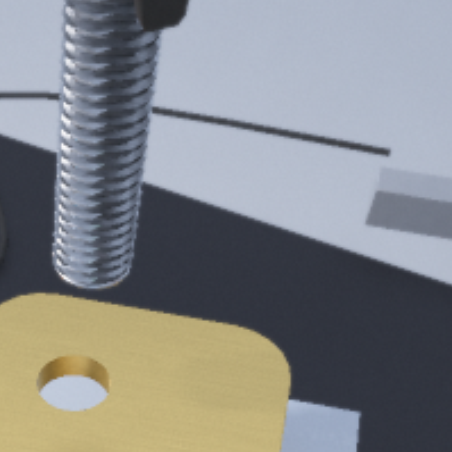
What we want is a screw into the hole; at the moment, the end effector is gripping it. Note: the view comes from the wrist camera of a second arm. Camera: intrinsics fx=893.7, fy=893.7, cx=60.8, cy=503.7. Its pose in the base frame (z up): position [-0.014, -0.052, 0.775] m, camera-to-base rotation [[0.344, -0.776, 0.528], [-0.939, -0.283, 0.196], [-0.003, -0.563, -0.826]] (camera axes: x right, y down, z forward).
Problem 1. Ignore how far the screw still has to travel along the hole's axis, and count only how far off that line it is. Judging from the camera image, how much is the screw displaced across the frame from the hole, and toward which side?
3.4 mm toward the right
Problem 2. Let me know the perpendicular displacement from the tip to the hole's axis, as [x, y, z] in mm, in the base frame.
[-0.1, 3.5, 0.0]
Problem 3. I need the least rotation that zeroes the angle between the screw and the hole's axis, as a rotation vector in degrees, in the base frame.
[-3, 0, 0]
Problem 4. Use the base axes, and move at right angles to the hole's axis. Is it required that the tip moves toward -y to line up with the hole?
no
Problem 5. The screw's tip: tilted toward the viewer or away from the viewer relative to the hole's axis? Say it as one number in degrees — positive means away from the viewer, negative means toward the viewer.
1
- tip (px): (92, 264)
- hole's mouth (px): (73, 382)
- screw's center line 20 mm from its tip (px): (99, 179)
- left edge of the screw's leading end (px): (56, 262)
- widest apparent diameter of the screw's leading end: 72 px
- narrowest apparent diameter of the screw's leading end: 50 px
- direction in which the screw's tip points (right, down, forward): [-0.04, 0.54, 0.84]
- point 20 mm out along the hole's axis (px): (74, 319)
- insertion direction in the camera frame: [0.00, 0.56, 0.83]
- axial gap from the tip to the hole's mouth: 36.3 mm
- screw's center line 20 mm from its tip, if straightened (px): (94, 177)
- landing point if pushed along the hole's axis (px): (88, 386)
